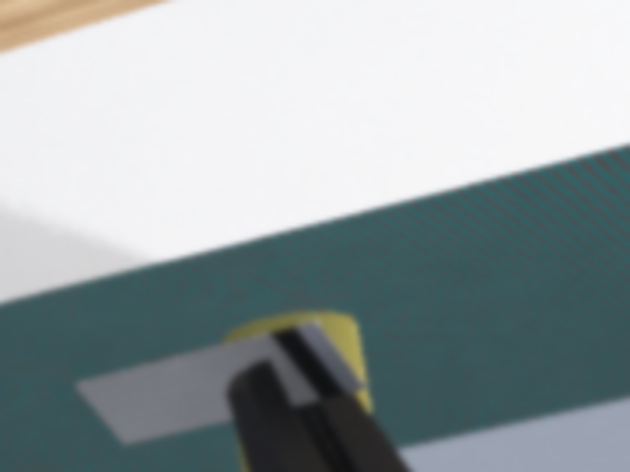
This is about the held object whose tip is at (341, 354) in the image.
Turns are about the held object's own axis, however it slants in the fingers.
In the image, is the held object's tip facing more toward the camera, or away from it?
toward
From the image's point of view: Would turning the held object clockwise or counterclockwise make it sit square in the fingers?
clockwise
